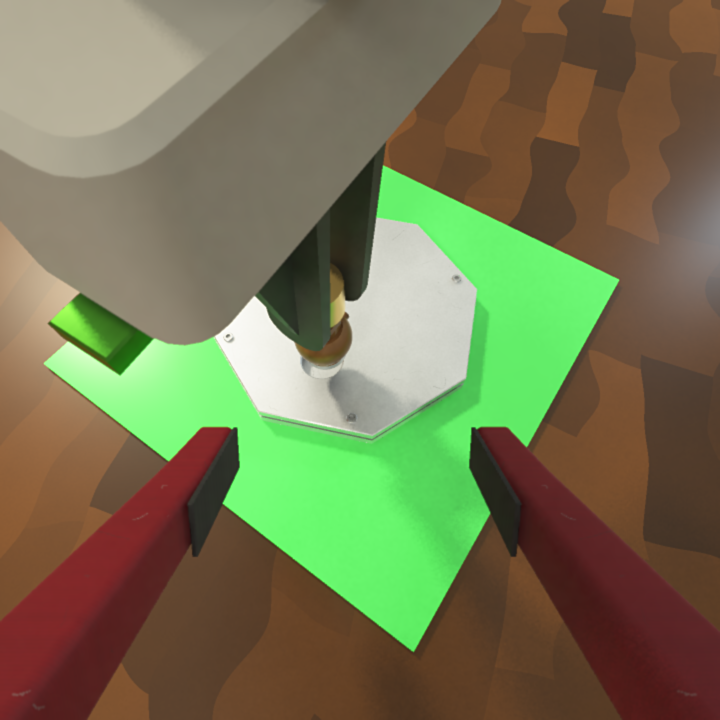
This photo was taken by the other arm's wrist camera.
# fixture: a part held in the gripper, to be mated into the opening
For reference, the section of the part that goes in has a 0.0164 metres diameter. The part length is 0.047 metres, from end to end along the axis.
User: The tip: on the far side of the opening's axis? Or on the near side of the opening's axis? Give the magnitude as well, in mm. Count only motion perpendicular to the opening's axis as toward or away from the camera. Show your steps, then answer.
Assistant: Tip at x=326, y=351, opening at x=321, y=359
Gap along the axis ≈ 12.0 mm
Pushed straight in, it lands at x=327, y=365
Its miss has a component of 7.1 px to the near side
Scale that way ≈ 2.11 px/mm
Offset = 7.1 / 2.11 = 3.4 mm
=> Near side, 3.4 mm
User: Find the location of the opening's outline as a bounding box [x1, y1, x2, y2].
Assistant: [301, 341, 342, 377]
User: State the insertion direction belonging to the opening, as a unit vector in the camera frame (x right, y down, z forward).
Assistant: [-0.01, 0.48, 0.88]
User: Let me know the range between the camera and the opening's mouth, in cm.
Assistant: 21.2 cm
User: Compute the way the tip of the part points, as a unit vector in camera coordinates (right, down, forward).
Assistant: [0.03, 0.45, 0.89]
